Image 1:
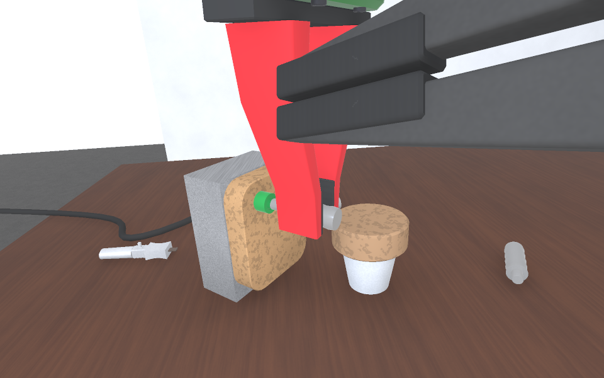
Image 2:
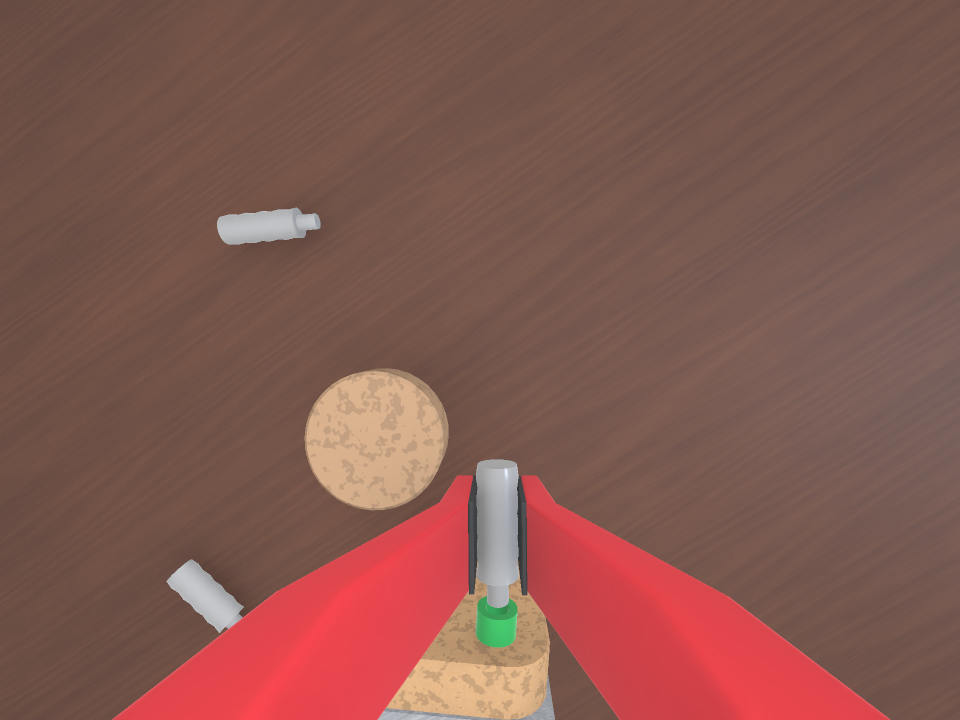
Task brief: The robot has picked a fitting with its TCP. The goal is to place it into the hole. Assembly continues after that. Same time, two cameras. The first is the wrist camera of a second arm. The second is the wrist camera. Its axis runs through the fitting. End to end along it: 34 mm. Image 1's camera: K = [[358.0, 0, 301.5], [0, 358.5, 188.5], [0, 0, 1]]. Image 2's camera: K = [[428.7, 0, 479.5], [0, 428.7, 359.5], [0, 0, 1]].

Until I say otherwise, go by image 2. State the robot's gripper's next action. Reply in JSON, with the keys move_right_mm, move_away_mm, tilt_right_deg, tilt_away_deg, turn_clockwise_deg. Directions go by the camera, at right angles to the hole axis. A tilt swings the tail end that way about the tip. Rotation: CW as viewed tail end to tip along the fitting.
{"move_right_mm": 0.0, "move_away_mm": 0.1, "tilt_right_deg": 4, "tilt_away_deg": -2, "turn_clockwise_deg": 0}
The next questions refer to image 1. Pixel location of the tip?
(273, 203)
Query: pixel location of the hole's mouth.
(270, 203)
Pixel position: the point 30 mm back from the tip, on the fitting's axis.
(329, 217)
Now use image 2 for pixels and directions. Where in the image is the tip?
(497, 601)
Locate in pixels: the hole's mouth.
(497, 606)
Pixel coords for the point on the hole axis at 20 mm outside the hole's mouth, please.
(503, 527)
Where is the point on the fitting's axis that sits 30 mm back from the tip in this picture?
(497, 479)
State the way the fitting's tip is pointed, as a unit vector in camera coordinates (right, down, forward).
[0.01, 1.00, 0.00]
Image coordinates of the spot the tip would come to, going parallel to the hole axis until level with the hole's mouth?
(497, 607)
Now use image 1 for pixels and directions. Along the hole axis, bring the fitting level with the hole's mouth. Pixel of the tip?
(270, 203)
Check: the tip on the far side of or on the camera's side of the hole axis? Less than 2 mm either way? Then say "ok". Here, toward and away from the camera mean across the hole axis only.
ok
